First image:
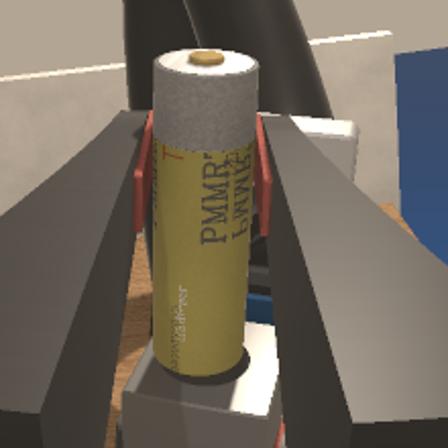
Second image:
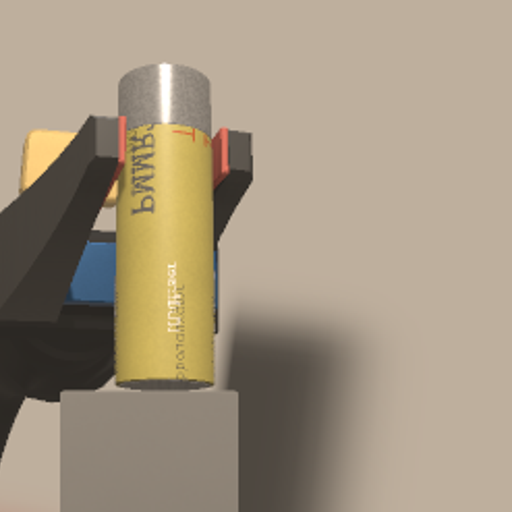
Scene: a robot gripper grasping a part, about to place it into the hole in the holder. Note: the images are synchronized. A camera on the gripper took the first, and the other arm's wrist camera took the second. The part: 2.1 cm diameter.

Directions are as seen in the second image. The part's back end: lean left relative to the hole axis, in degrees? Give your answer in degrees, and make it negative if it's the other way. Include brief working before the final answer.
Tip at x=164, y=386
50 mm back along its center line: x=164, y=162
If it were straight, that would be at x=164, y=162
The difference has a component of 0.7 px right
At about 4.54 px/mm, that's 0.7 / 4.54 = 0.2 mm
Its back end leans asin(0.2 / 50) = 0° that way
=> 0

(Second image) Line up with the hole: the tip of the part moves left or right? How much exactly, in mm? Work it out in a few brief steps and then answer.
Tip at x=164, y=386, hole at x=157, y=399
Gap along the axis ≈ 2.7 mm
Pushed straight in, it lands at x=164, y=399
Its miss has a component of 7.4 px right
Scale that way ≈ 4.8 px/mm
Offset = 7.4 / 4.8 = 1.5 mm
=> left, 1.5 mm

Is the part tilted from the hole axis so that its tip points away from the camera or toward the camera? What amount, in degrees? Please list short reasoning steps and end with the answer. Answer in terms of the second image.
Tip at x=164, y=386
50 mm back along its center line: x=164, y=162
If it were straight, that would be at x=164, y=162
The difference has a component of 0.1 px away from the camera
At about 1.72 px/mm, that's 0.1 / 1.72 = 0.1 mm
Its back end leans asin(0.1 / 50) = 0° that way
=> 0°
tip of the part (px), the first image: x=198, y=349
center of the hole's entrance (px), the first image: x=204, y=358
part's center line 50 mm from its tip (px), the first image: x=203, y=154
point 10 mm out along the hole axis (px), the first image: x=206, y=324
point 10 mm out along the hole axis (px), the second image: x=157, y=351
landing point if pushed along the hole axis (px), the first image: x=197, y=358
